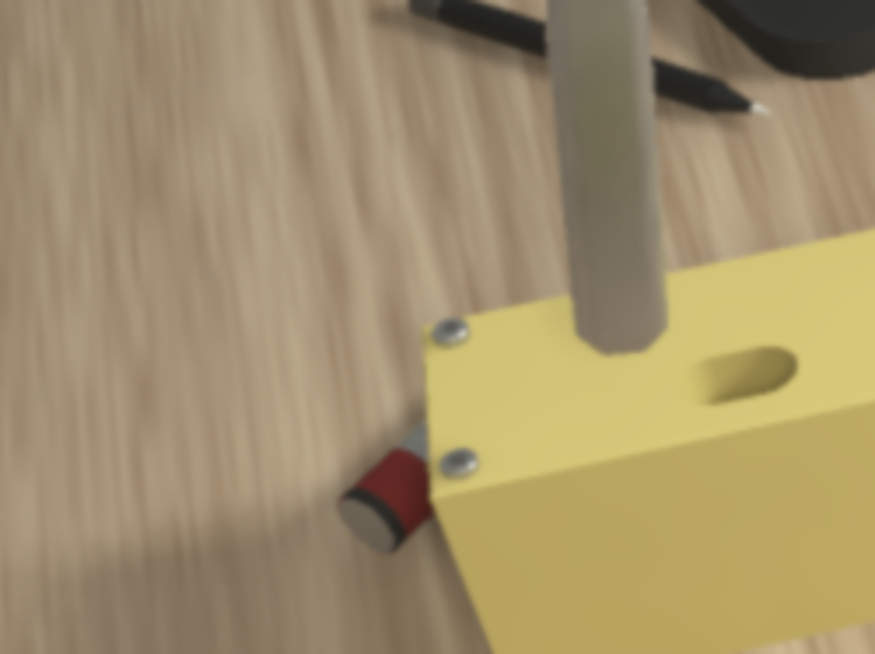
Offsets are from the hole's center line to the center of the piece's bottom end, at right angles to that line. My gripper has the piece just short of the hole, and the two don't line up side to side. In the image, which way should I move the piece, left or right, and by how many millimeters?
Right, 17 mm
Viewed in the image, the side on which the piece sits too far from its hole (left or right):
Left
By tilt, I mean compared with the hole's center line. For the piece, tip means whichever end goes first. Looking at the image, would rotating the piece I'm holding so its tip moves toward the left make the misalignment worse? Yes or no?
Yes
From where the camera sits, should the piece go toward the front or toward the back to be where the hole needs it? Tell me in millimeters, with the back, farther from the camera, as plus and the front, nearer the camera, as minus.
+13 mm
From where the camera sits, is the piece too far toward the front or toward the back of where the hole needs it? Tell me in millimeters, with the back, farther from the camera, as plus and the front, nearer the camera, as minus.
-13 mm
